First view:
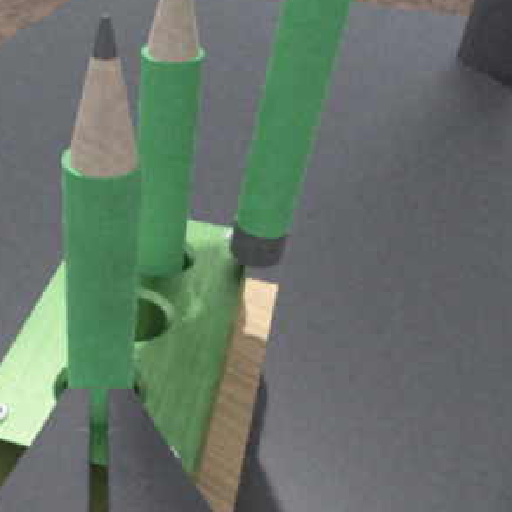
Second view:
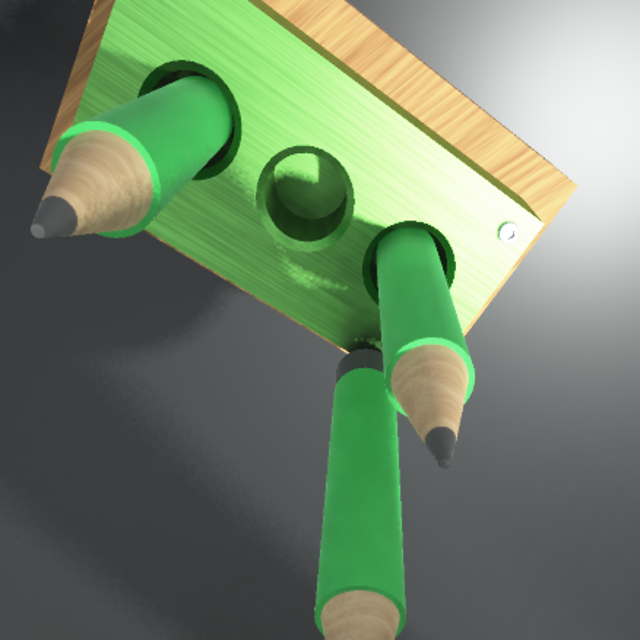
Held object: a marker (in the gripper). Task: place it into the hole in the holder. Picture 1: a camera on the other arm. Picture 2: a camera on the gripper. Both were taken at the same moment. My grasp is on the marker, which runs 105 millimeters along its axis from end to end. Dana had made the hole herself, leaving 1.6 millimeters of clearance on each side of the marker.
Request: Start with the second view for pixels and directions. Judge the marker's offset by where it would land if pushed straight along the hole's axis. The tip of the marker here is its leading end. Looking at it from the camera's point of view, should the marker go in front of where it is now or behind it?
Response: front
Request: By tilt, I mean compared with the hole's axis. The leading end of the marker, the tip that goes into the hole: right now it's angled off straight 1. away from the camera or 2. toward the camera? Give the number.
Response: 2
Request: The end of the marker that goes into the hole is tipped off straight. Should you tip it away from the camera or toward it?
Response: away
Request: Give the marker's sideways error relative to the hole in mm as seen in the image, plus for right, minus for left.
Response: +16.5 mm
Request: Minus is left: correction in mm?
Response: -16.5 mm
